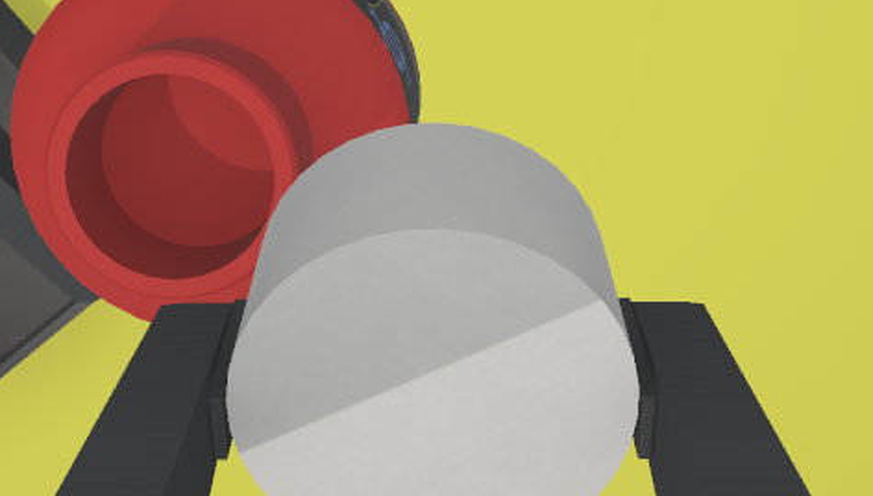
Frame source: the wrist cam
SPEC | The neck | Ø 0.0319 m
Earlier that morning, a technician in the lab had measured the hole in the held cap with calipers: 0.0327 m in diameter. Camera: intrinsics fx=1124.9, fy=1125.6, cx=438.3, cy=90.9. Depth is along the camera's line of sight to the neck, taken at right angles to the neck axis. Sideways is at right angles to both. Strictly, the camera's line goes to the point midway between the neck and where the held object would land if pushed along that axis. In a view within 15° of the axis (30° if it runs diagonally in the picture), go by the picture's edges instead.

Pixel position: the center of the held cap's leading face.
(432, 278)
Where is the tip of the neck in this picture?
(169, 178)
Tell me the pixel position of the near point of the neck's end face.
(226, 71)
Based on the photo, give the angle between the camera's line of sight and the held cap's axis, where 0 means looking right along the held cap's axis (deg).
33
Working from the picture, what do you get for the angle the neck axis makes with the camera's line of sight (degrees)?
20
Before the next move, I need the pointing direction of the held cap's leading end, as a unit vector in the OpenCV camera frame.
[-0.01, -0.40, 0.92]
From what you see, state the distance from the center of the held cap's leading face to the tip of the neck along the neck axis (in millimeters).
21
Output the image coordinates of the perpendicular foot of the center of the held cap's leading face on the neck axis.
(118, 224)
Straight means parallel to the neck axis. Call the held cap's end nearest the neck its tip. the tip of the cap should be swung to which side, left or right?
right
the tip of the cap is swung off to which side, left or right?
left
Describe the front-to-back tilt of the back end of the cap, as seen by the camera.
Leaning away from the camera
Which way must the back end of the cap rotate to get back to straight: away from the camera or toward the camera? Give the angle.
Toward the camera, 12°
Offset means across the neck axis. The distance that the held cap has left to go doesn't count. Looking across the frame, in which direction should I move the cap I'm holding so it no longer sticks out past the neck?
To the left.
